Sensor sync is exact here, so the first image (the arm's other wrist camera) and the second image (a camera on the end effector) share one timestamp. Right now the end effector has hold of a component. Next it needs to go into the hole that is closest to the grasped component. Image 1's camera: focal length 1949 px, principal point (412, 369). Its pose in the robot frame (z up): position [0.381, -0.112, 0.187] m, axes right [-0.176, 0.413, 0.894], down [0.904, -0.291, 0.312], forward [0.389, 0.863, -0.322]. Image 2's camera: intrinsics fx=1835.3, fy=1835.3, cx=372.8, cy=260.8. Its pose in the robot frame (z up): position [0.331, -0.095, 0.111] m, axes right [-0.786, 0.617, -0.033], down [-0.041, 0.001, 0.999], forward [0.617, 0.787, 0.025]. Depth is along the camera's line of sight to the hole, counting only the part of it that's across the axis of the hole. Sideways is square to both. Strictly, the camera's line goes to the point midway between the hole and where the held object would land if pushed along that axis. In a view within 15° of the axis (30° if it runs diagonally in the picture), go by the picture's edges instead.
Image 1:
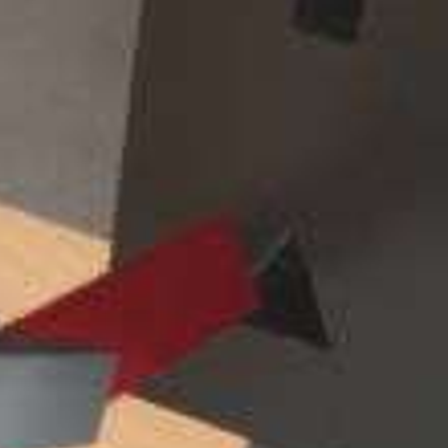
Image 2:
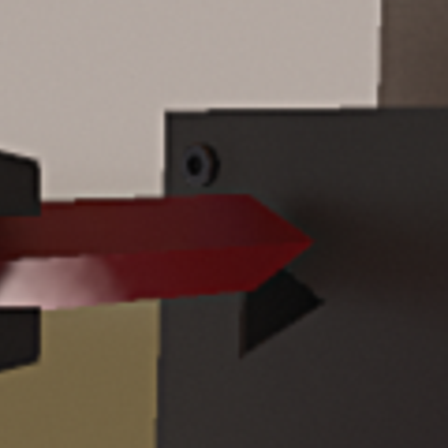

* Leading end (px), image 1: (219, 265)
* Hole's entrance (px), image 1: (280, 299)
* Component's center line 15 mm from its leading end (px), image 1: (136, 313)
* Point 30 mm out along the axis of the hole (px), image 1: (94, 402)
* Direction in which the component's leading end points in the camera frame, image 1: [0.37, -0.31, 0.88]
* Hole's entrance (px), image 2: (268, 297)
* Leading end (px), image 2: (271, 241)
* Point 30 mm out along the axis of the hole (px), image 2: (25, 303)
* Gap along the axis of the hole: 2.4 mm
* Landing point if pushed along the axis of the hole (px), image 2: (288, 242)
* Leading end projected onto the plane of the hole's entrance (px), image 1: (232, 259)
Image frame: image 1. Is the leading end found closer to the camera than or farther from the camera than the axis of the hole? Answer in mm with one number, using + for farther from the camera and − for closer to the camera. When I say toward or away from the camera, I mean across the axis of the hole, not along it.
+2.5
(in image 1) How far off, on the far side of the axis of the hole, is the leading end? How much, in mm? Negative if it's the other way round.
+2.5
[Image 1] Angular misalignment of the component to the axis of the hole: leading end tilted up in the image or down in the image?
Up
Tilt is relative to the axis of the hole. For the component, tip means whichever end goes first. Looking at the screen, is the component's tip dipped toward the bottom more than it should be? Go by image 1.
No
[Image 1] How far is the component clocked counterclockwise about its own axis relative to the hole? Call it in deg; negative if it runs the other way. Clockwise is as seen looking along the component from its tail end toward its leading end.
+2
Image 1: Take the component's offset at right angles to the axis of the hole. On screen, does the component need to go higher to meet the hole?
No
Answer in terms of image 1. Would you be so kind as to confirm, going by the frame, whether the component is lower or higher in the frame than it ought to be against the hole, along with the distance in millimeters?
Higher, 5.2 mm
